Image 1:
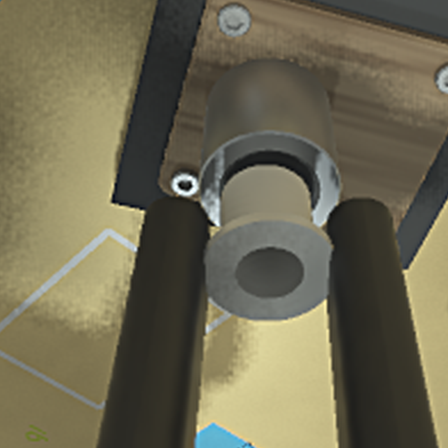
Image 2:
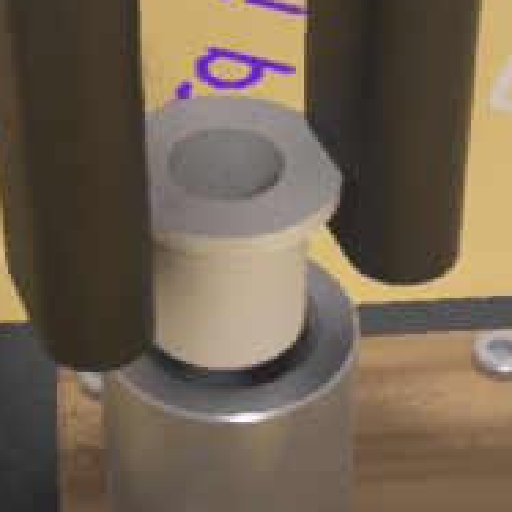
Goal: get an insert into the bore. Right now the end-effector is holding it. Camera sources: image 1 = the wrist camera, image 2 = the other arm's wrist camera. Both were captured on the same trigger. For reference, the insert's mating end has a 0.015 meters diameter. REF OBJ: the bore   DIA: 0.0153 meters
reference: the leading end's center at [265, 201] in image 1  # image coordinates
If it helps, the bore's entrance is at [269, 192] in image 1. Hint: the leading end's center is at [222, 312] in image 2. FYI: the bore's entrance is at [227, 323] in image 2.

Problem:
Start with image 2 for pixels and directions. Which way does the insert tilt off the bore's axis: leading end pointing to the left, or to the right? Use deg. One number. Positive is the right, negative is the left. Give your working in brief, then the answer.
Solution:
Leading end at [222, 312]
10 mm back along its center line: [224, 229]
If it were straight, that would be at [221, 232]
The difference has a component of 2.4 px to the right
At about 11.23 px/mm, that's 2.4 / 11.23 = 0.2 mm
Its back end leans asin(0.2 / 10) = 1° that way, so its leading end points to the left
Final answer: -1
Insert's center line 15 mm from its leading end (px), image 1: [269, 262]
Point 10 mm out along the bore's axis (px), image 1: [270, 230]
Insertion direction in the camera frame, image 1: [0.02, -0.58, 0.81]
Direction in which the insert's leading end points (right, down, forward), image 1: [-0.01, -0.56, 0.83]
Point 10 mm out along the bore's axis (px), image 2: [227, 244]
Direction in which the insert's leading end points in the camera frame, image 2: [0.04, 0.77, 0.64]
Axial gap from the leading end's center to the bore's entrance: 2.1 mm
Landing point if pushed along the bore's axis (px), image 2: [222, 328]
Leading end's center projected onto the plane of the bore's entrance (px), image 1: [265, 194]

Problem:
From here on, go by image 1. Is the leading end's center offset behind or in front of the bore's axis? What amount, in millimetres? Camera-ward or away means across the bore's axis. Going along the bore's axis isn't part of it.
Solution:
Behind, 0.5 mm

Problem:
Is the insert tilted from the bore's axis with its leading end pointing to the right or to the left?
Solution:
Left
